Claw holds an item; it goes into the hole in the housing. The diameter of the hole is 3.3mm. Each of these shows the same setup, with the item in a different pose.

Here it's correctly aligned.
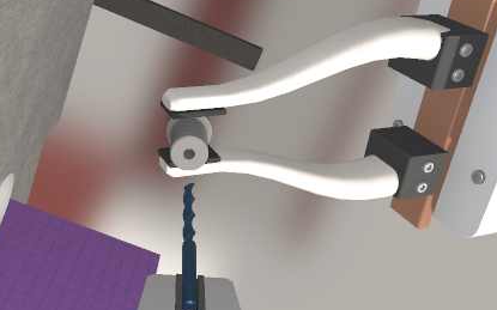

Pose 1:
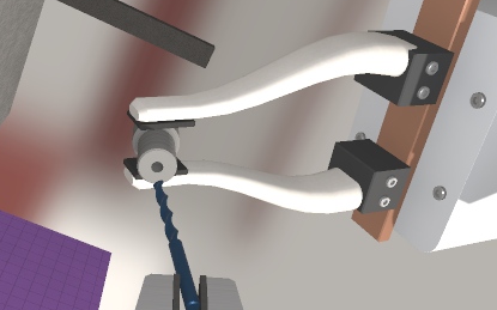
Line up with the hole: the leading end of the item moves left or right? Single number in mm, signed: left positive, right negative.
0
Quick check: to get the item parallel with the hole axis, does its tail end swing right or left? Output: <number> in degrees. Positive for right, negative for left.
-6.9

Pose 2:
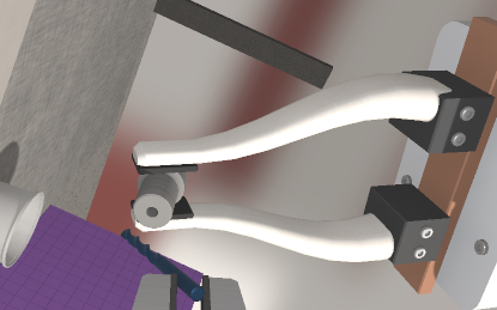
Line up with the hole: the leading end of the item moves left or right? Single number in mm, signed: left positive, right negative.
-5
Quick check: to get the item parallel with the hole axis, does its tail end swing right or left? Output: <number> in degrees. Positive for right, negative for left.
-21.7

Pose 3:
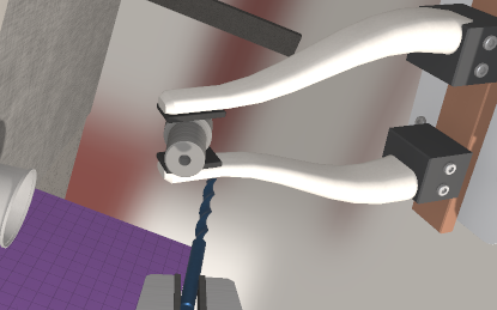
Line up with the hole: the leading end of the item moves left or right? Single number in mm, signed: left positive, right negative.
7
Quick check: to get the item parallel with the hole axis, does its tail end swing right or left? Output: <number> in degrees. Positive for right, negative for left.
4.4

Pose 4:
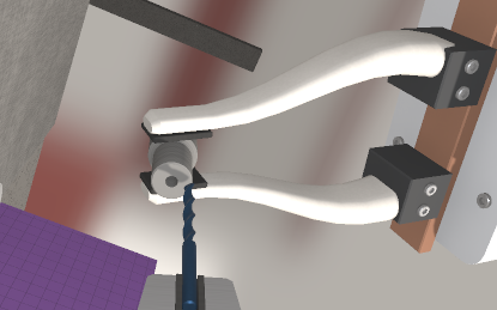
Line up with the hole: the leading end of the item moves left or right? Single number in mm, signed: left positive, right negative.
5
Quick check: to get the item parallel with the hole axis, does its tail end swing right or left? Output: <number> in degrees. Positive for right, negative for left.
0.0

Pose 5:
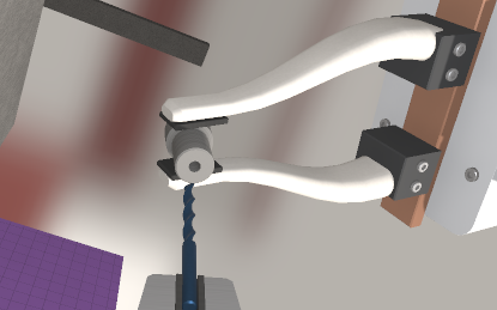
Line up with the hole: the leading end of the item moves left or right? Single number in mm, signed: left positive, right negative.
-2
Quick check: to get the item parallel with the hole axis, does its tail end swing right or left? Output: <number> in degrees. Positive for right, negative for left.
5.0

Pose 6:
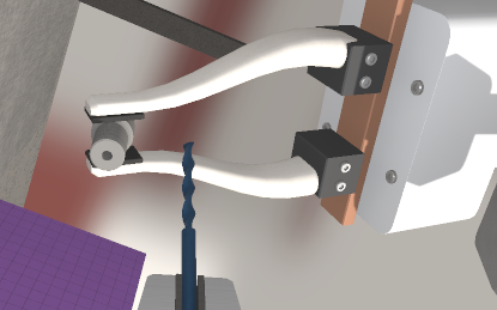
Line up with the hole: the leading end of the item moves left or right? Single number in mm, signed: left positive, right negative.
21
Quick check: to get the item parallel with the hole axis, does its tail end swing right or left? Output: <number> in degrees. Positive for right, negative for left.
-3.1
